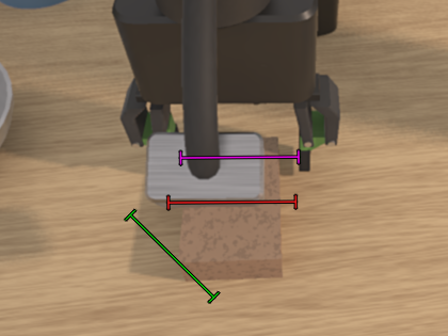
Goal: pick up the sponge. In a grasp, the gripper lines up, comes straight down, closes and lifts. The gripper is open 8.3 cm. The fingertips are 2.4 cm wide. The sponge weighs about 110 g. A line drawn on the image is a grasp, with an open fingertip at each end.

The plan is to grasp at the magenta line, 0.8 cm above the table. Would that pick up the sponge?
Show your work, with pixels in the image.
Open fingertips: (180, 157) and (298, 156)
Way in: clear.
The fingers overlap it by 1.7 cm from their tips.
Width at the pads: 5.9 cm
Once gripped, the pads press on it head-on.
Weight: about 110 g
Center of mass: (234, 205), 4.1 cm horizontally from the middle of where it's gripped
The pads can hold that.
Answer: Yes
